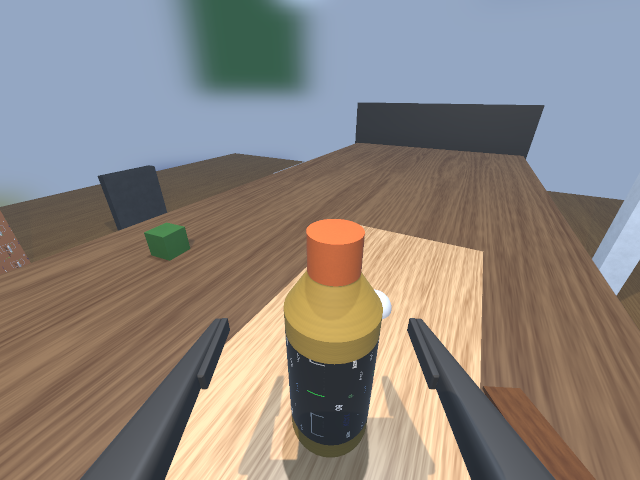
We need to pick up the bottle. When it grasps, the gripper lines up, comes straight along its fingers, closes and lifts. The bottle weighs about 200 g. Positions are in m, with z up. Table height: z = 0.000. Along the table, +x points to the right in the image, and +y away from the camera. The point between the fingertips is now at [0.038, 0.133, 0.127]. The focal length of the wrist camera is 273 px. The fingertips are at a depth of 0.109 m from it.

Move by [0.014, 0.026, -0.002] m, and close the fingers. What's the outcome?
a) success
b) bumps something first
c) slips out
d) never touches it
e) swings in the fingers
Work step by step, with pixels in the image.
Open fingertips: [274, 286] and [420, 287]
Their height above the table: 0.125 m
Way in: clear.
The fingers overlap it by 0.005 m from their tips.
They meet a corner or a slope.
That's too steep for friction to hold.
Answer: c

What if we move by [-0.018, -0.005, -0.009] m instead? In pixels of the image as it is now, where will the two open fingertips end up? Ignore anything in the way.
[184, 349] and [363, 350]

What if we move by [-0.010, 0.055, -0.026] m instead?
[246, 289] and [360, 289]

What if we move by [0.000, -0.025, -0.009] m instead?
[211, 397] and [424, 397]

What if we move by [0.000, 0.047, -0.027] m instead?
[259, 297] and [378, 297]

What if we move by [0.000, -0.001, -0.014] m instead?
[233, 348] and [403, 348]

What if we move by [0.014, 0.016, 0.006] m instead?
[270, 287] and [432, 287]

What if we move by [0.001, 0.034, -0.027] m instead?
[255, 313] and [383, 314]

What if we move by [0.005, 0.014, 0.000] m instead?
[250, 300] and [410, 300]
